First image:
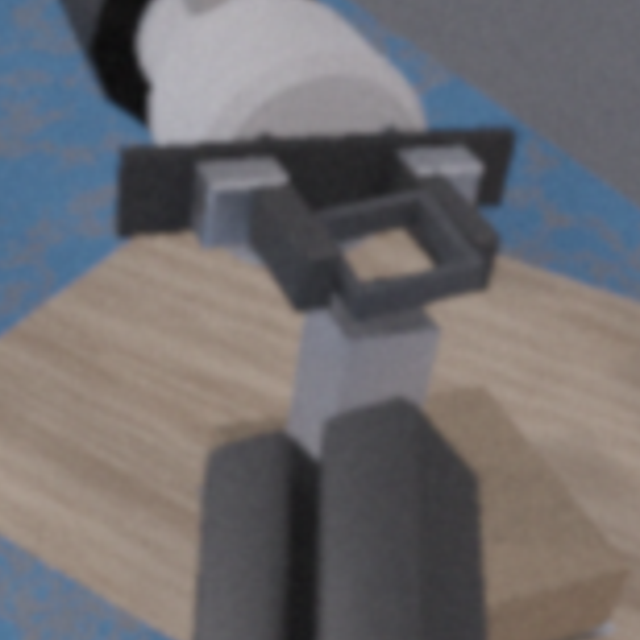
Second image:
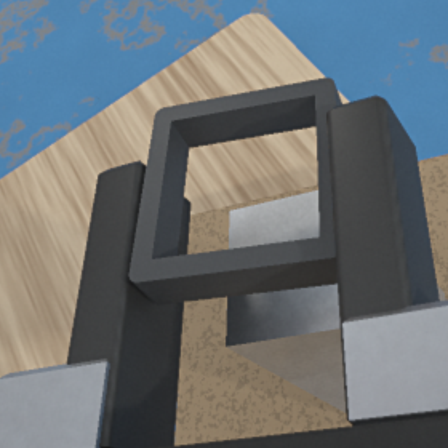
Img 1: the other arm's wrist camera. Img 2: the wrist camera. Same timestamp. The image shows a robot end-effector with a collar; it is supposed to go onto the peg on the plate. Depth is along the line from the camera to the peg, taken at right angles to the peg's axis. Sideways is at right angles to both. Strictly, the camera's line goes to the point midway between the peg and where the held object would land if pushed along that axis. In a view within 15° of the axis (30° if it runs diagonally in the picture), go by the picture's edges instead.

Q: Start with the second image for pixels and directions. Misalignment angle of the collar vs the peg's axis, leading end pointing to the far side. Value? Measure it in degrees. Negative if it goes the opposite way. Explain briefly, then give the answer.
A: Leading end at [254, 200]
10 mm back along its center line: [233, 166]
If it were straight, that would be at [223, 172]
The difference has a component of 2.7 px to the near side
At about 5.07 px/mm, that's 2.7 / 5.07 = 0.5 mm
Its back end leans asin(0.5 / 10) = 3° that way, so its leading end points to the far side
So: +3
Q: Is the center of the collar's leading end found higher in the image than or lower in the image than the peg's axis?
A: higher
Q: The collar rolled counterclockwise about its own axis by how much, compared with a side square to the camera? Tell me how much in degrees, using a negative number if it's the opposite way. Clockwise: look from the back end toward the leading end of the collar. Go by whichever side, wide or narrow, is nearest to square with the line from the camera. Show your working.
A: Across its leading end, its midline runs from [163, 213] to [350, 186]
Square to the camera, that would run from [169, 254] to [336, 147]
So it's rolled about 29° clockwise
So: -29
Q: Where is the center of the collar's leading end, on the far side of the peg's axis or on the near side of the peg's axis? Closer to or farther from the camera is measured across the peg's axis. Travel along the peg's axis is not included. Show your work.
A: The second image: leading end at [254, 200], peg at [290, 262]
The first image: leading end at [391, 267], peg at [374, 306]
Let g be the gap along the axis, d the offset away from the second image's camera, and s the offset downward in the second image
s ≈ -3.6 mm
In the second image it looks 10.4 mm out along the axis: 0.54 g + 0.84 d + 0.02 s = 10.4
In the first image it looks 9.7 mm out along the axis: 0.84 g - 0.15 d + 0.51 s = 9.7
Solving: g = 14.3 mm, d = 3.3 mm
So: far side
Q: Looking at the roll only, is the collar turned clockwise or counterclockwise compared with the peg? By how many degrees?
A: 0°
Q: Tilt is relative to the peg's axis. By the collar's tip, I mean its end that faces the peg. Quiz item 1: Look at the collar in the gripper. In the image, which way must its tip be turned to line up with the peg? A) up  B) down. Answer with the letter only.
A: A
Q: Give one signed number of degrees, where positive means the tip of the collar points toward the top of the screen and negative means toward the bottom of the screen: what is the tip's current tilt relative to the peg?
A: -9
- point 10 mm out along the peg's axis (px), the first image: [380, 271]
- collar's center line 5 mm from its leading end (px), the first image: [392, 250]
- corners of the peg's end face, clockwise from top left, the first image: [308, 284], [397, 275], [441, 329], [347, 341]
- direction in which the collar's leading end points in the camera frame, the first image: [-0.05, 0.77, 0.63]
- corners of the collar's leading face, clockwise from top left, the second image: [174, 136], [345, 106], [357, 282], [151, 306]
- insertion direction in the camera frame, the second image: [0.44, 0.56, 0.71]
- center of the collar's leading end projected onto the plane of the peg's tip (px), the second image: [291, 234]
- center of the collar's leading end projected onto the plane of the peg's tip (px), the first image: [381, 318]
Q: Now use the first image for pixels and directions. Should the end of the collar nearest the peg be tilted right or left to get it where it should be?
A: left
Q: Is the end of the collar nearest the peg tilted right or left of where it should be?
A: right
